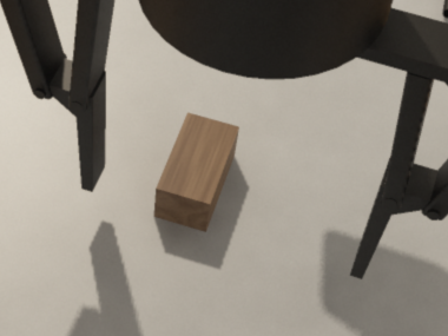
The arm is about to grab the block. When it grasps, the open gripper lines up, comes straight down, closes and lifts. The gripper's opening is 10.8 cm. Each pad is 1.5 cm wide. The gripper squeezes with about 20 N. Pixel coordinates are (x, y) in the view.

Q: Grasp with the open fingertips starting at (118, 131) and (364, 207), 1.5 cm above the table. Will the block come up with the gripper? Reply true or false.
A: true
